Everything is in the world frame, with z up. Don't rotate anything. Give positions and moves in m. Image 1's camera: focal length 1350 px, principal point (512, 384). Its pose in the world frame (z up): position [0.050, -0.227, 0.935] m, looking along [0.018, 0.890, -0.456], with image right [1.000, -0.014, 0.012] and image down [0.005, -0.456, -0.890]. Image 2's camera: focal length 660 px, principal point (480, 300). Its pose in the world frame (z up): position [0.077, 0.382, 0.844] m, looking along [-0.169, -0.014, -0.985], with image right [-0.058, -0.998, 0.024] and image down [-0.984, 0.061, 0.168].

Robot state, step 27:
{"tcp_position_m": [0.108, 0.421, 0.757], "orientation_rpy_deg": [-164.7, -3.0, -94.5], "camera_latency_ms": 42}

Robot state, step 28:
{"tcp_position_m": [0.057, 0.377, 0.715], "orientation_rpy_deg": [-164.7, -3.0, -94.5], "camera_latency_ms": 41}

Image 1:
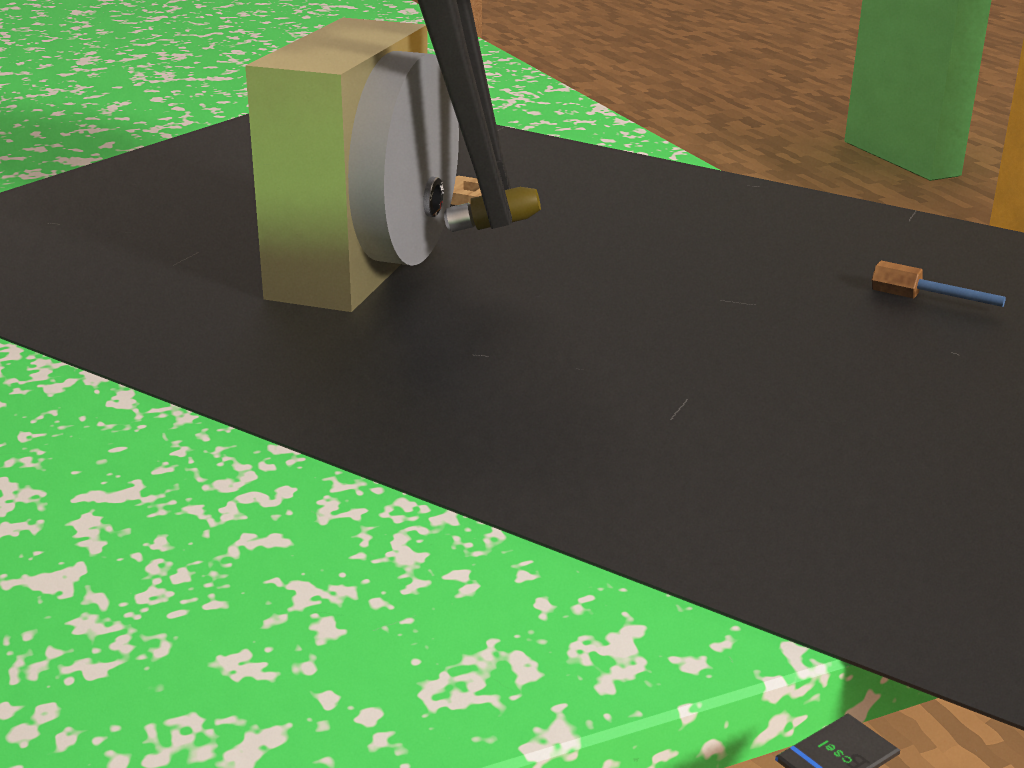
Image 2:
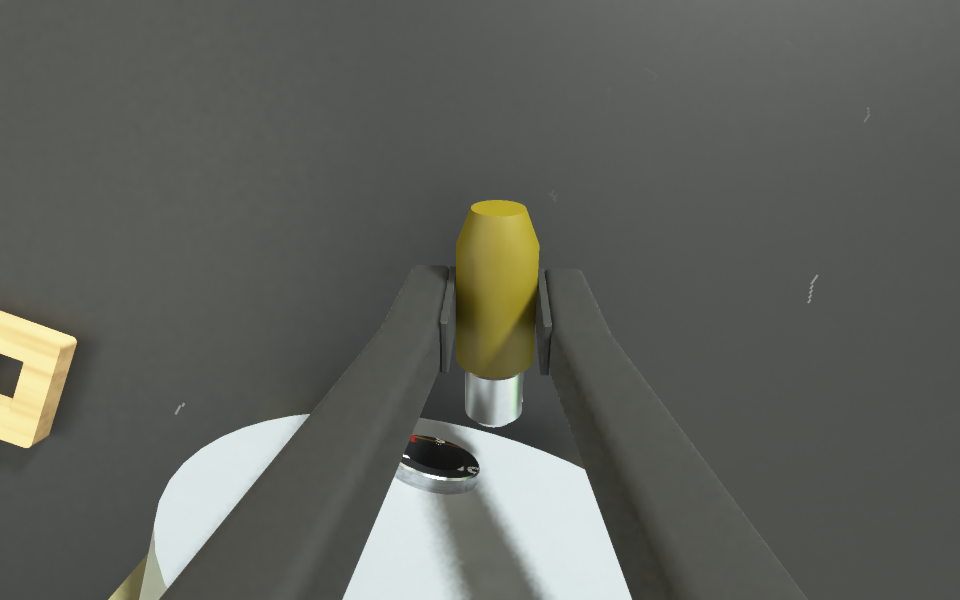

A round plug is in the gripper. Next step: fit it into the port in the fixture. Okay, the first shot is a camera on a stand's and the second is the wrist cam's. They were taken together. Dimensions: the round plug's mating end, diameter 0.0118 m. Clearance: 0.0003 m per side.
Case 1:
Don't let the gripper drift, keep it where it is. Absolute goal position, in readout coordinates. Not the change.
[0.057, 0.377, 0.715]

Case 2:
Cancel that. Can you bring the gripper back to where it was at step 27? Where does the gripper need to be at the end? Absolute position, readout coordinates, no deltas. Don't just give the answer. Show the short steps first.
Now at [0.057, 0.377, 0.715]
Move by [0.051, 0.044, 0.042]
x: 0.057 + 0.051 = 0.108
y: 0.377 + 0.044 = 0.421
z: 0.715 + 0.042 = 0.757
=> [0.108, 0.421, 0.757]
